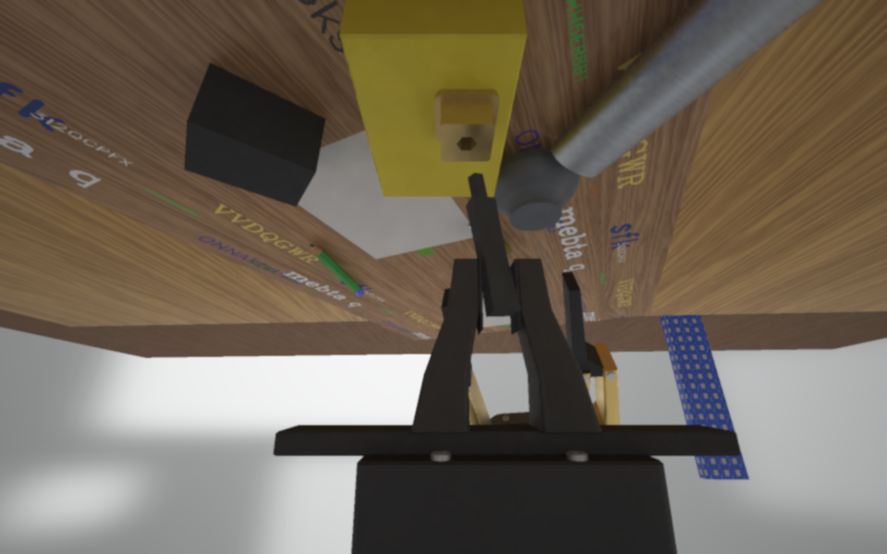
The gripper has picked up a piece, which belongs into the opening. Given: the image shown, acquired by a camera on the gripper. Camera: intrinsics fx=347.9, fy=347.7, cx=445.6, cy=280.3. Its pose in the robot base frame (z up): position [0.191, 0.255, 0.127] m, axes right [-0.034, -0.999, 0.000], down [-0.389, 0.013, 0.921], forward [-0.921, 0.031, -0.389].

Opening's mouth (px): (466, 144)
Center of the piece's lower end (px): (475, 178)
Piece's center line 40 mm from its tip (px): (497, 282)
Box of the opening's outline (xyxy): [457, 137, 476, 150]
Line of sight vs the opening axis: 46°
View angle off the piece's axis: 51°
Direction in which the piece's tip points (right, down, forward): [-0.13, -0.91, 0.40]
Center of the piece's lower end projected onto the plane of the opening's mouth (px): (474, 154)

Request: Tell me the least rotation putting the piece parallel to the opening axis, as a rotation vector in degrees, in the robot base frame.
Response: [-7, 0, 0]

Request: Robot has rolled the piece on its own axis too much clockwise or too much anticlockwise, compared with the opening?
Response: clockwise

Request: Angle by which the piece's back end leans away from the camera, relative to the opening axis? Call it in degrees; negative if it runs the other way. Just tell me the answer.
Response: 0

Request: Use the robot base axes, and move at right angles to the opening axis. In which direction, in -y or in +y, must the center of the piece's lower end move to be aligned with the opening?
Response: +y

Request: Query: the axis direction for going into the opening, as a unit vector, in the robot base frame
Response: [0.00, 0.00, -1.00]

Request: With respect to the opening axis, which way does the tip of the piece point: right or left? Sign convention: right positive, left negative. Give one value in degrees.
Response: -7

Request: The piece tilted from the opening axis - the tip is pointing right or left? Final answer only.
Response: Left

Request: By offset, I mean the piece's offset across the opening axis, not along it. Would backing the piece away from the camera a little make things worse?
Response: Yes

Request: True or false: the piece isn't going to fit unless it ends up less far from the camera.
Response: True
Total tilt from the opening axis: 7°
